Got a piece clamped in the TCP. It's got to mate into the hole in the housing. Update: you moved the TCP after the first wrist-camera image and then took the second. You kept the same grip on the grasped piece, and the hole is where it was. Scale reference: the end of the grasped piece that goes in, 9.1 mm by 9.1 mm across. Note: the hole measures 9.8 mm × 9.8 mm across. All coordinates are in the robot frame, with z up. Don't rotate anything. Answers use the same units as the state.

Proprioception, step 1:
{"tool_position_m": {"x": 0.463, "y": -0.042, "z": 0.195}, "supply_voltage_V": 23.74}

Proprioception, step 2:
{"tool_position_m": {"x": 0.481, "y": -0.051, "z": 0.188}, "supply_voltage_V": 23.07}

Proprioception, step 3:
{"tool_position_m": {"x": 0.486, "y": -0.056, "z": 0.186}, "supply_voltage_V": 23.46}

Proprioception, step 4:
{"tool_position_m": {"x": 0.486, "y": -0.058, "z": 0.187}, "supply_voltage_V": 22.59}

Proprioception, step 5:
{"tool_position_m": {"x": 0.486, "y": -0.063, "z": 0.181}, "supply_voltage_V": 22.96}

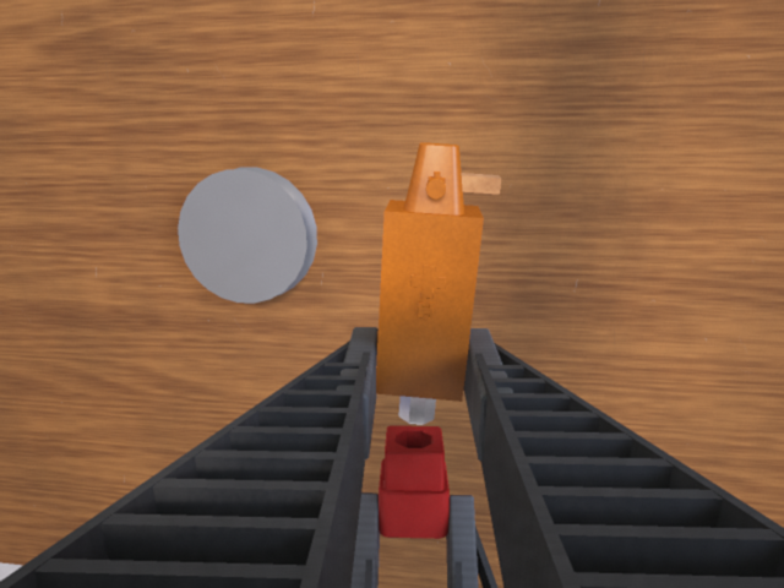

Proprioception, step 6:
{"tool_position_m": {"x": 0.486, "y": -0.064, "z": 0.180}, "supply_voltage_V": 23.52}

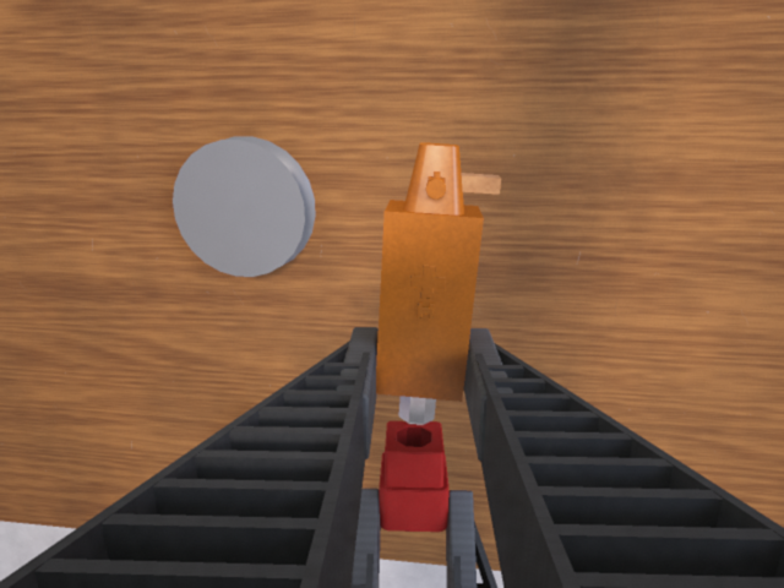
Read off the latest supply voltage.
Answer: 23.52 V
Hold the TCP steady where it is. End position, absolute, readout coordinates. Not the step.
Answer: {"x": 0.486, "y": -0.064, "z": 0.180}
